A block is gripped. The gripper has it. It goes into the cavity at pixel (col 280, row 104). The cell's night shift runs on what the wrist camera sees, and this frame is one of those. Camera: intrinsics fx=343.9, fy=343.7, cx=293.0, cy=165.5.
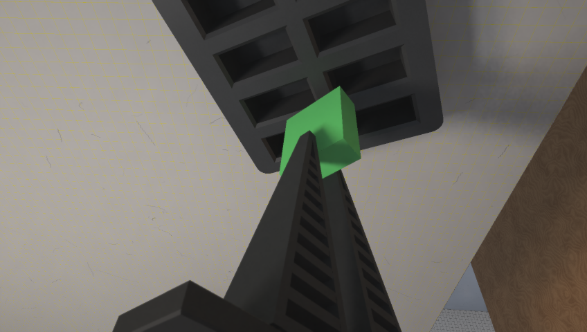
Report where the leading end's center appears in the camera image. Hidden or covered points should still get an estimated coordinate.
(319, 112)

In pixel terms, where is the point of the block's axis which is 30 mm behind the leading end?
(319, 145)

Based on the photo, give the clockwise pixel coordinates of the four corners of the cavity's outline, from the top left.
(243, 102), (306, 80), (317, 106), (256, 125)

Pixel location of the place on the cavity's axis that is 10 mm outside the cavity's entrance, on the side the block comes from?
(278, 113)

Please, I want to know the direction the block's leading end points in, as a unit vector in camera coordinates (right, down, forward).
[0.07, -0.66, 0.75]

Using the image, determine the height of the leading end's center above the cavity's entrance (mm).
9.8 mm

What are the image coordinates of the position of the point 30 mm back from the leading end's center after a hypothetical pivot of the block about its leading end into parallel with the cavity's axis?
(318, 145)

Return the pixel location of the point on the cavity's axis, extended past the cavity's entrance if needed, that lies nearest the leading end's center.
(278, 113)

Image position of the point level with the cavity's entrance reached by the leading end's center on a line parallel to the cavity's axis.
(320, 103)

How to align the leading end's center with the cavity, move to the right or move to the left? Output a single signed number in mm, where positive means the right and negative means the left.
-23.3

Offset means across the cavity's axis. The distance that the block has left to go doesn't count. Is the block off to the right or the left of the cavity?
It's off to the right.

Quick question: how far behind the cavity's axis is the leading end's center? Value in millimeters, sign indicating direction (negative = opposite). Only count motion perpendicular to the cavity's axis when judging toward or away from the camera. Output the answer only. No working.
-3.7

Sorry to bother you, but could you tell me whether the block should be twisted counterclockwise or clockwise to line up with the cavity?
Clockwise

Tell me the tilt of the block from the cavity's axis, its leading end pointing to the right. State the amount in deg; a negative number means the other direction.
0
